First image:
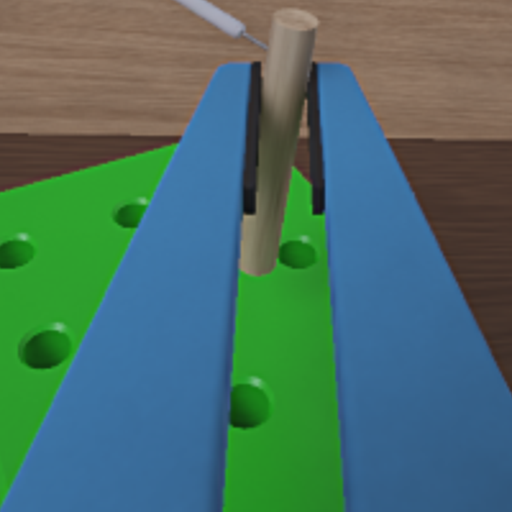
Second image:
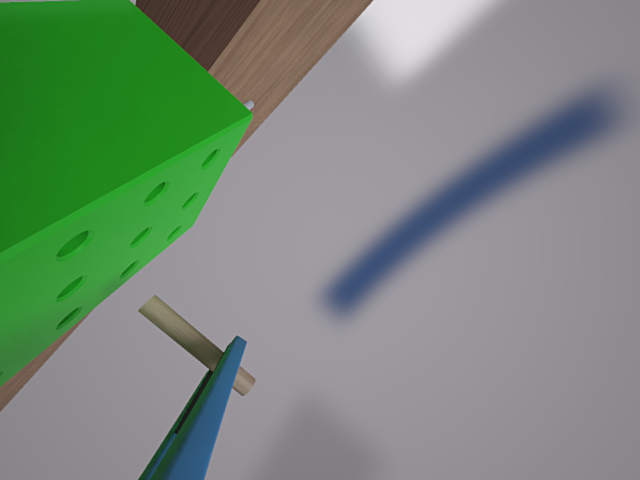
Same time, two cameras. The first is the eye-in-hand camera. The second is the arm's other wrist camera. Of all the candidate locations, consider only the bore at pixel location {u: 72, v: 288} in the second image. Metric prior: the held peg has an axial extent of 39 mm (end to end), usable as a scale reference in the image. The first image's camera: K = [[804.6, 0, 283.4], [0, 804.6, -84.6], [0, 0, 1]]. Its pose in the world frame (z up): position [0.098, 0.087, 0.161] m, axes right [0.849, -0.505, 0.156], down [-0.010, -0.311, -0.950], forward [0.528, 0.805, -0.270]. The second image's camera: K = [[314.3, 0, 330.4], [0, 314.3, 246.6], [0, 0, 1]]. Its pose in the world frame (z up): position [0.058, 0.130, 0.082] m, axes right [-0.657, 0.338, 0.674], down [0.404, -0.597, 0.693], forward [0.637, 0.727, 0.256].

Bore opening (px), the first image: [245, 401]
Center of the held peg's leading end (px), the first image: [255, 260]
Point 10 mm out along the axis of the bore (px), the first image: [248, 345]
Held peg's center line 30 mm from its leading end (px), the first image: [285, 81]
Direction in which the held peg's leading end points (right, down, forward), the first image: [-0.14, 0.94, 0.32]
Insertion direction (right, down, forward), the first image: [-0.06, 0.94, 0.33]
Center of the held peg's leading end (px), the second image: [146, 302]
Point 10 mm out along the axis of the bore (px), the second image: [108, 313]
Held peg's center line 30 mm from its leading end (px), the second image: [226, 368]
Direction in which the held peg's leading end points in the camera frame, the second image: [-0.68, -0.70, -0.20]
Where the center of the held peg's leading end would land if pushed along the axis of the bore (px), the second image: [104, 272]
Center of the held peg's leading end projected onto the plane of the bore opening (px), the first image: [251, 332]
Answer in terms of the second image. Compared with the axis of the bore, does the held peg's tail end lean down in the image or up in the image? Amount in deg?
Down, 4°
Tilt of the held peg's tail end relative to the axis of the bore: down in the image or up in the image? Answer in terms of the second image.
Down
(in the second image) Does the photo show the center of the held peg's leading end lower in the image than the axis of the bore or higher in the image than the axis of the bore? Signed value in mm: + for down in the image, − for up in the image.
-7.2
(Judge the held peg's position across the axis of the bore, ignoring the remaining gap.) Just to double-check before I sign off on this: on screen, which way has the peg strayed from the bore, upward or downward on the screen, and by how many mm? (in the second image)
Upward, 7.2 mm
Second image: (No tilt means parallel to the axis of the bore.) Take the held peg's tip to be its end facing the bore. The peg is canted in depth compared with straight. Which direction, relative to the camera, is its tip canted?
Toward the camera
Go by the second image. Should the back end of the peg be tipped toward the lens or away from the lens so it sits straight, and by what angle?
Toward the lens, 3°
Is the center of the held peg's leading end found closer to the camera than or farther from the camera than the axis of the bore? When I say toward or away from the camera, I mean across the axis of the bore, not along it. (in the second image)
Farther
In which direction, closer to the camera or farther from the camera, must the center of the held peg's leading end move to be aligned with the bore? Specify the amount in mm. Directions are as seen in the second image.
Closer, 9.1 mm
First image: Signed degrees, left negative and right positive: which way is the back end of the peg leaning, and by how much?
+5°
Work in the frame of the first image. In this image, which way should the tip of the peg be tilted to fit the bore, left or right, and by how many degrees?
Right, 5 degrees
